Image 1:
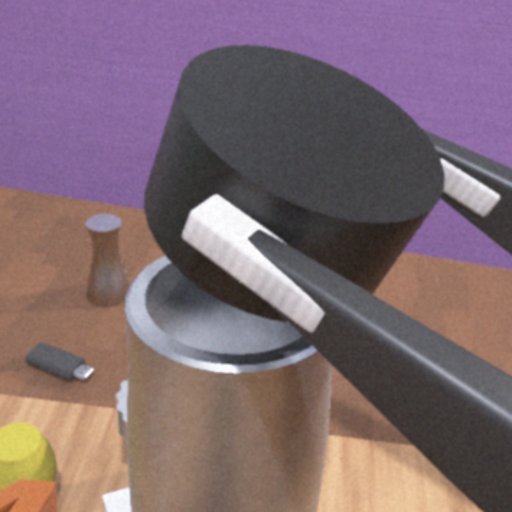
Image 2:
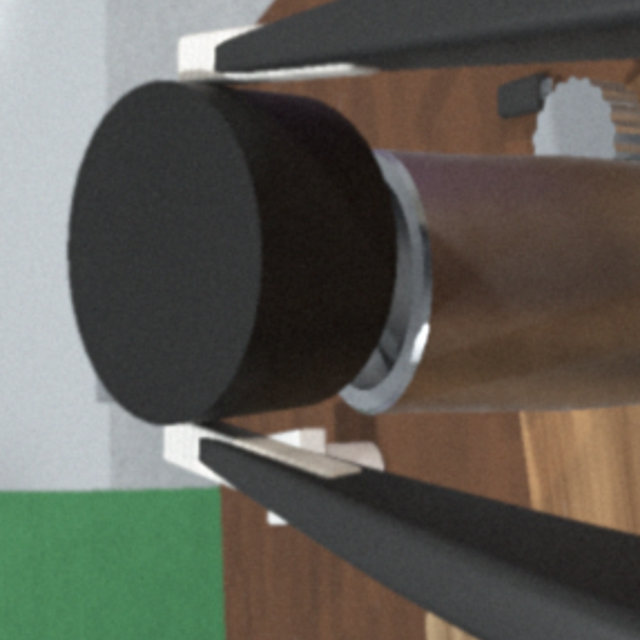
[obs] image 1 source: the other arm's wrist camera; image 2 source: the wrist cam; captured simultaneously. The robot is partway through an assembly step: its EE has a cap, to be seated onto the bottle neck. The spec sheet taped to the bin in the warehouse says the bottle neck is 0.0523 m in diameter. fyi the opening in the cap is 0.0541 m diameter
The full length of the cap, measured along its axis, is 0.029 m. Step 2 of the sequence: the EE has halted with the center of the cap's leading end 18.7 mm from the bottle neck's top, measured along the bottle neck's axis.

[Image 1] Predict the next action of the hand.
Swing the cap's back end 17° left and 11° away from the camera, pivoting on its leading end. Move the cap 7 mm left and 3 mm towards the camera. Then push it straight on.

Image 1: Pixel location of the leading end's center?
[265, 225]

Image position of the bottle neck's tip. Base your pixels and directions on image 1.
[232, 296]

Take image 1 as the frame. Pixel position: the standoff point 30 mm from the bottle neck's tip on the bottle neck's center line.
[237, 185]

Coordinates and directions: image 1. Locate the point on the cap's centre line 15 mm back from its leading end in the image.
[289, 176]

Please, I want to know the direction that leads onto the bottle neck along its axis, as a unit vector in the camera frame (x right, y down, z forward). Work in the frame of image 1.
[-0.03, 0.85, 0.52]

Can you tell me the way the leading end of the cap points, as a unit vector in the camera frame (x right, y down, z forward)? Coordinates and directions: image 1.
[-0.31, 0.69, 0.65]

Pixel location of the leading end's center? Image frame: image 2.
[283, 251]

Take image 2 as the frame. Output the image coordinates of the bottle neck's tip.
[361, 281]

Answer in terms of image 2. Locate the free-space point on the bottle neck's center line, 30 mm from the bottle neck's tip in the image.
[215, 278]

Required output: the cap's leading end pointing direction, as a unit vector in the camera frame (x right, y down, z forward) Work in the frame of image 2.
[0.80, 0.02, 0.60]

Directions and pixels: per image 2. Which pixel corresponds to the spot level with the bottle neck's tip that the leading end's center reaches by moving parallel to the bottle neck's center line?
[373, 254]

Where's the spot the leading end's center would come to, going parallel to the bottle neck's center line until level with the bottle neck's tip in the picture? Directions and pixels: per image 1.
[260, 291]
